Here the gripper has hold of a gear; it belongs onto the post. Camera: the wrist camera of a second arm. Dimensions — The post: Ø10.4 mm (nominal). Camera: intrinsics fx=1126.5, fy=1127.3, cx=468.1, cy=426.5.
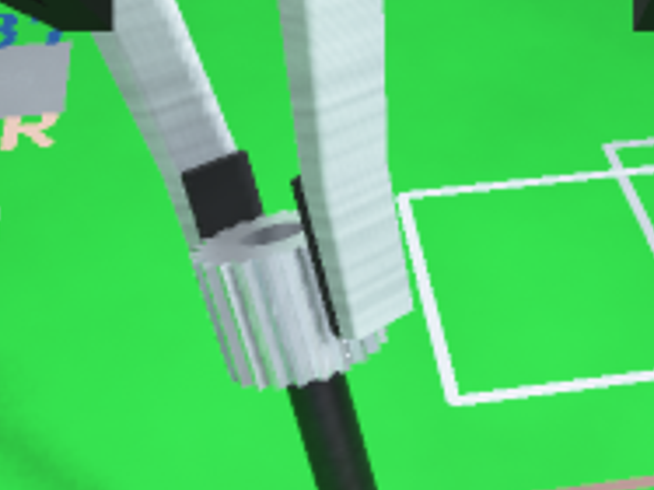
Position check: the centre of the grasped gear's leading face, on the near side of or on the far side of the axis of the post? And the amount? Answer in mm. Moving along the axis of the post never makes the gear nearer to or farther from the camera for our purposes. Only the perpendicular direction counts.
Near side, 0.2 mm

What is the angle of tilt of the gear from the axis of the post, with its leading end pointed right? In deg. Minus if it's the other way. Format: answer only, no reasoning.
0
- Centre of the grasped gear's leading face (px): [308, 353]
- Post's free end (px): [314, 374]
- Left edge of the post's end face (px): [284, 382]
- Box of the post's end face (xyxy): [284, 360, 344, 388]
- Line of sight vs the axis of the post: 68°
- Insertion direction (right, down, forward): [0.20, 0.88, 0.44]
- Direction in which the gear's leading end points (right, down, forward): [0.20, 0.88, 0.44]
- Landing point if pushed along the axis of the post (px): [314, 374]
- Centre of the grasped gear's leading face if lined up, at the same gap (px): [307, 352]
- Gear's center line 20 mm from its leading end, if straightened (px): [275, 239]
